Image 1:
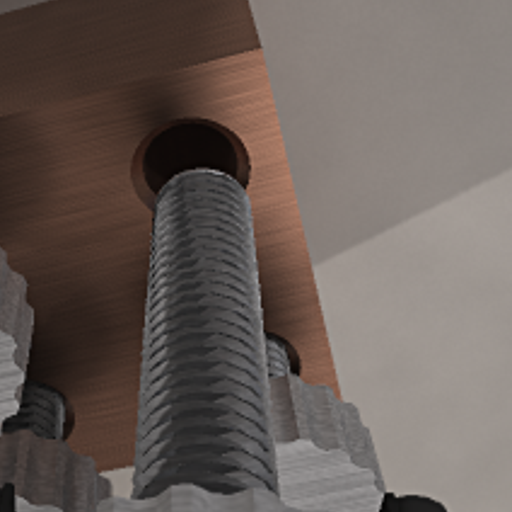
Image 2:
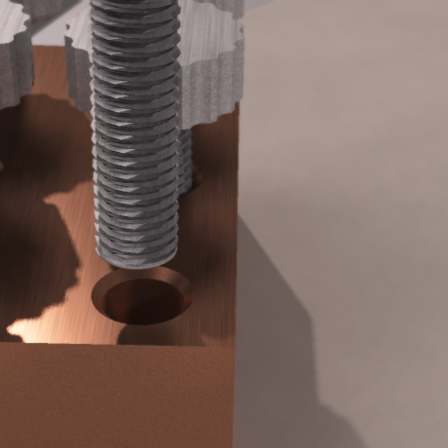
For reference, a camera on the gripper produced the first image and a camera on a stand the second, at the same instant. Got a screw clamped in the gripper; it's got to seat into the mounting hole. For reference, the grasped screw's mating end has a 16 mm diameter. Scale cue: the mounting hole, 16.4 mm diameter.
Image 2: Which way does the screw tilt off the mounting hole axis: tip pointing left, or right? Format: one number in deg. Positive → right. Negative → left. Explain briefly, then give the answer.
Tip at [137, 249]
30 mm back along its center line: [135, 105]
If it were straight, that would be at [132, 108]
The difference has a component of 3.3 px right
At about 5.67 px/mm, that's 3.3 / 5.67 = 0.6 mm
Its rear end leans asin(0.6 / 30) = 1° that way, so its tip points left
Final answer: -1

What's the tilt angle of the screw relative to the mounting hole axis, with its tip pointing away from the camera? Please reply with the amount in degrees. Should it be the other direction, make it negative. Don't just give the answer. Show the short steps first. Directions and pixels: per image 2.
If it were straight, the screw would be seen about 56° from end-on
It's seen about 59° from end-on
Its rear end leans 59 - 56 = 3° farther from the camera, so its tip points closer to the camera
Final answer: -3

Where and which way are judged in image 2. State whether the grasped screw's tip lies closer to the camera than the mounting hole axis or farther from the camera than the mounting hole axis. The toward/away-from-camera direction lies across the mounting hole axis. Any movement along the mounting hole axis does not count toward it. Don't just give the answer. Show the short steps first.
Image 2: tip at [137, 249], mounting hole at [142, 294]
Image 1: tip at [202, 209], mounting hole at [190, 171]
Let g be the gap along the axis, d the offset away from image 2's camera, and s the offset to the right in image 2
s ≈ -0.8 mm
In image 2 it looks 8.6 mm out along the axis: 0.81 g + 0.59 d = 8.6
In image 1 it looks 1.3 mm across the axis (right is positive): -0.96 d - 0.26 s = 1.3
Solving: g = 11.4 mm, d = -1.1 mm
Final answer: Closer

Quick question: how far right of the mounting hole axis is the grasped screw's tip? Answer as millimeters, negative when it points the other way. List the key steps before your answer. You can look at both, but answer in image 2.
Tip at [137, 249], mounting hole at [142, 294]
Gap along the axis ≈ 11.5 mm
Pushed straight in, it lands at [138, 297]
Its miss has a component of 4.3 px left
Scale that way ≈ 5.06 px/mm
Offset = 4.3 / 5.06 = 0.8 mm
Final answer: -0.8
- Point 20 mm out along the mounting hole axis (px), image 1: [196, 237]
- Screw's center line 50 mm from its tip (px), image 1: [204, 441]
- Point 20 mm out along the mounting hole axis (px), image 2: [140, 208]
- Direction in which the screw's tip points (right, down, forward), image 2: [-0.06, 0.83, 0.55]
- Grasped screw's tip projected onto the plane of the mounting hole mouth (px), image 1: [198, 173]
